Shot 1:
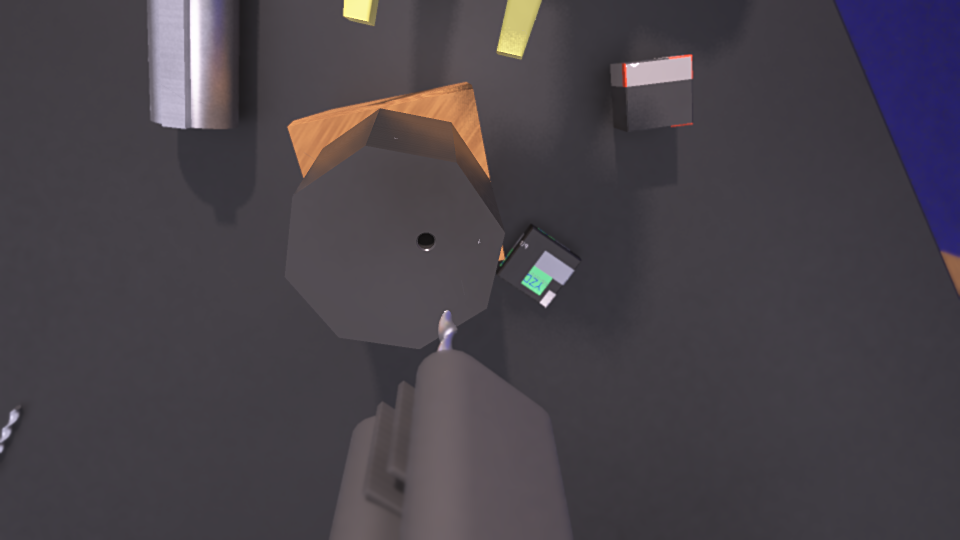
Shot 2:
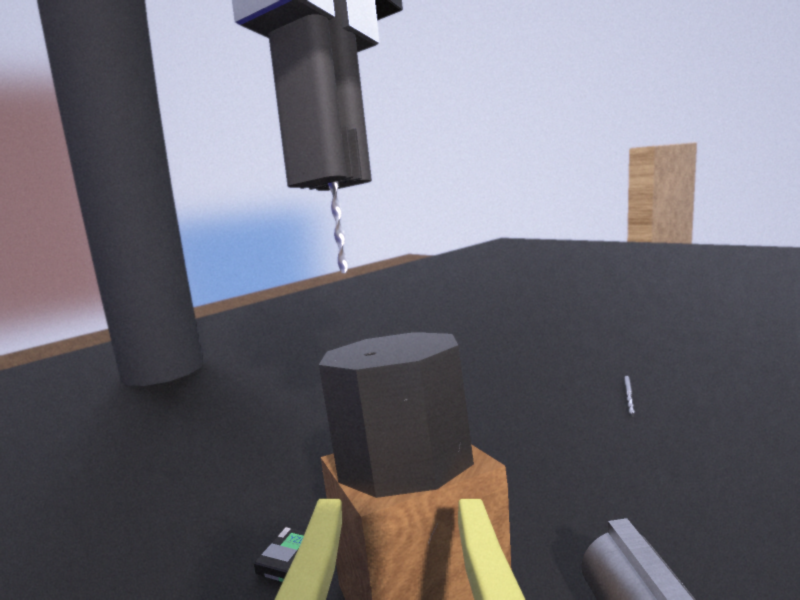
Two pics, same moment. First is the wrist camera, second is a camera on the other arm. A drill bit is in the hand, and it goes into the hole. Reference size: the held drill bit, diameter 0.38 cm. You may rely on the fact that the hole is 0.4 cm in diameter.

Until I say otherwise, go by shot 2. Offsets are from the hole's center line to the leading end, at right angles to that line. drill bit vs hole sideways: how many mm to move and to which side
4.8 mm, right
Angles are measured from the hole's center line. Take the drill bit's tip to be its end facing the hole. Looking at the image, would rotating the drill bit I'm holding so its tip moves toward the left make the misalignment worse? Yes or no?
Yes
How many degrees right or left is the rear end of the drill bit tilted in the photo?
2° right.
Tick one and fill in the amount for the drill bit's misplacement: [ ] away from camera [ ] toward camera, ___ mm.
Away from camera, 3.6 mm
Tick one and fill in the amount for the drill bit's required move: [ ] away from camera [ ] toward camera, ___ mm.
Toward camera, 3.6 mm
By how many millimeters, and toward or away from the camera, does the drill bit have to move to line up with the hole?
3.6 mm toward the camera.
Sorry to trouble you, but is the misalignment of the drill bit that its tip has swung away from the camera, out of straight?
No
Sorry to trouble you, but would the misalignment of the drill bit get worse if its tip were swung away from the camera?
No
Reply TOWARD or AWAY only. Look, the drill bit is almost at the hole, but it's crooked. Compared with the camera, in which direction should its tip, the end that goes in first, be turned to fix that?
AWAY
